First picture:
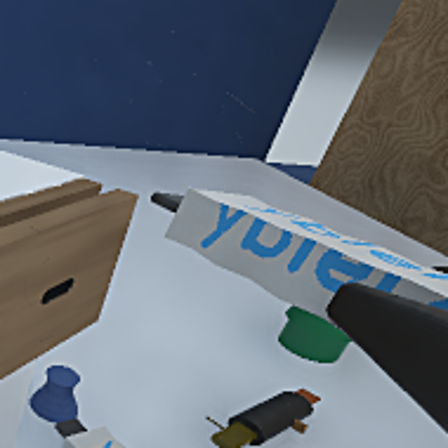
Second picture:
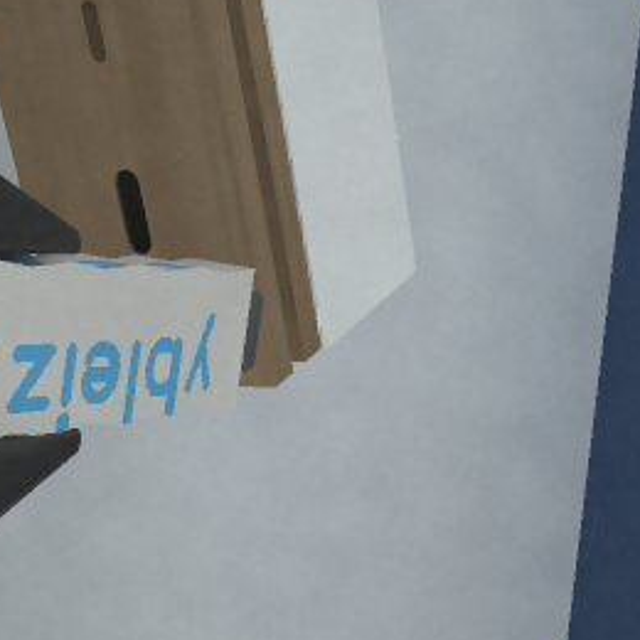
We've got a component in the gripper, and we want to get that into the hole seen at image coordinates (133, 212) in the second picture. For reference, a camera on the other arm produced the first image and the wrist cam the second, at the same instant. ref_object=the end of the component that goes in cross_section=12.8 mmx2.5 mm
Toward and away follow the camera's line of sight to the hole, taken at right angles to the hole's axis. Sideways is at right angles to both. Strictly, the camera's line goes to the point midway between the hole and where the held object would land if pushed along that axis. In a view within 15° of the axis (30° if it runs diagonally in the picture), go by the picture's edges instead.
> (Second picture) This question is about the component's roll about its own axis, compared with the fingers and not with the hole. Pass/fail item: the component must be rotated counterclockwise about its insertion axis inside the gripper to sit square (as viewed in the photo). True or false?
True
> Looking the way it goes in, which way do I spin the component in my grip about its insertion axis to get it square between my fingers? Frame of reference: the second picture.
Counterclockwise
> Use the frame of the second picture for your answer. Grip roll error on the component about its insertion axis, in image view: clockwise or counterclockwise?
clockwise
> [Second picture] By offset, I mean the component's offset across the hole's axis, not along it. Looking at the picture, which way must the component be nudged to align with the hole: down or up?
Up
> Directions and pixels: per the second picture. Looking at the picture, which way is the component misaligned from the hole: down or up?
Down
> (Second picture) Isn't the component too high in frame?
No
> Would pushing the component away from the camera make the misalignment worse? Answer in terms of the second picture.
No
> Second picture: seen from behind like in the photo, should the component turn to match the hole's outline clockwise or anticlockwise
anticlockwise
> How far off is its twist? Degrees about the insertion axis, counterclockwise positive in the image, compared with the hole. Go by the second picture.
-9
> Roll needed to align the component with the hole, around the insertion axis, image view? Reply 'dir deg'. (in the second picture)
ccw 9
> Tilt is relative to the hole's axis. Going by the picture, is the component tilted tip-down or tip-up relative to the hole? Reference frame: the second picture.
tip-down
